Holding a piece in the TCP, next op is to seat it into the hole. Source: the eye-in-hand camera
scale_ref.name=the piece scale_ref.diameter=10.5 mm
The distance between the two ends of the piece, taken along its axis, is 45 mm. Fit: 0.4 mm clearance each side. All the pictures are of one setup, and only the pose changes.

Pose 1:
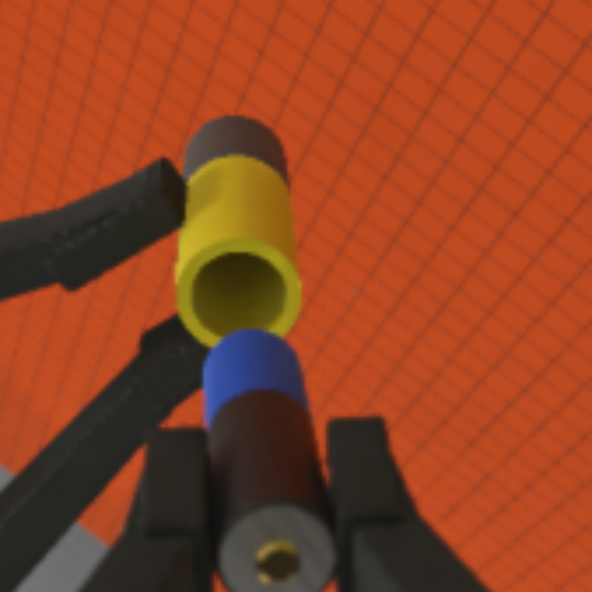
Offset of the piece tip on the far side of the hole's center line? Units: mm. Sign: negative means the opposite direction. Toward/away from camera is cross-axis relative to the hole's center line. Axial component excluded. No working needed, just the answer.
1.2

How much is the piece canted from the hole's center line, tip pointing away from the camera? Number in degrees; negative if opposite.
6

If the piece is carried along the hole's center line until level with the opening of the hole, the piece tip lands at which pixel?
[249, 305]

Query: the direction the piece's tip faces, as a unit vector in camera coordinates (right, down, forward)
[-0.13, -0.36, 0.92]

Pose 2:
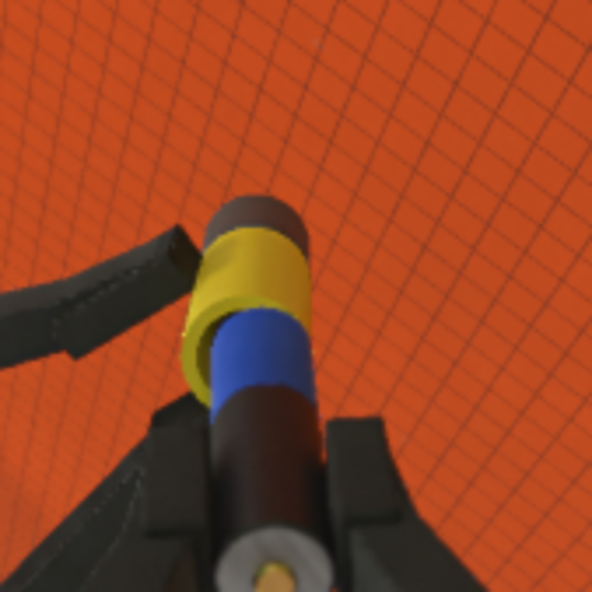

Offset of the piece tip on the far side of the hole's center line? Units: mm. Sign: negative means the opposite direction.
-3.2

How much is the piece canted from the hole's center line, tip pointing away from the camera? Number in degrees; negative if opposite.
-6

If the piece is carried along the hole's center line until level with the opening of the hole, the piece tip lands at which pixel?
[263, 331]

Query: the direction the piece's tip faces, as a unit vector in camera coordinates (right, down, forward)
[-0.09, -0.45, 0.89]
